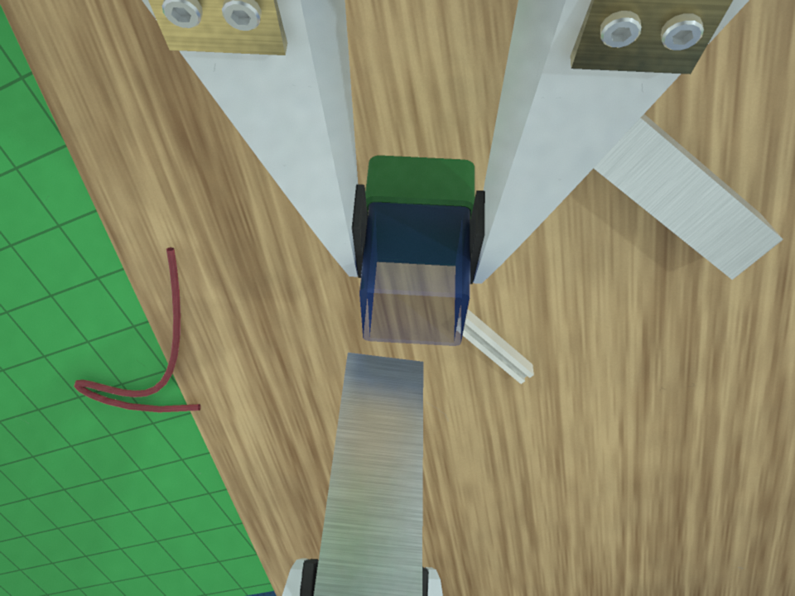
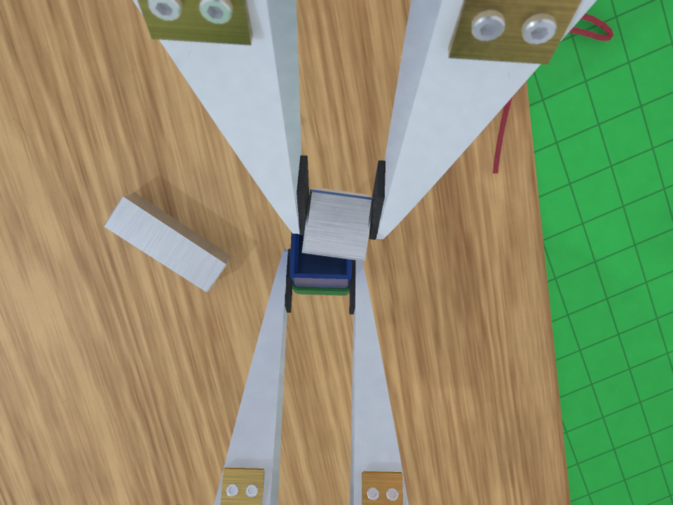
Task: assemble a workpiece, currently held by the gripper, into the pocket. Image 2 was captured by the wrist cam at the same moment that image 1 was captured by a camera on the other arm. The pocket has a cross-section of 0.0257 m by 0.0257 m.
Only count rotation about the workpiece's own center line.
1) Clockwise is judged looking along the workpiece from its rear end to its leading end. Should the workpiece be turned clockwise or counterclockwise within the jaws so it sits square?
Counterclockwise

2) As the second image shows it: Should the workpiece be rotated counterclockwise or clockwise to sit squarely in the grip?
Counterclockwise

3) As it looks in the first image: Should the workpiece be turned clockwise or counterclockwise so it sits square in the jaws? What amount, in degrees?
Counterclockwise, 4 degrees

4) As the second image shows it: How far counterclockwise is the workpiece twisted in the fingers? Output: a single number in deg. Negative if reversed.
-4
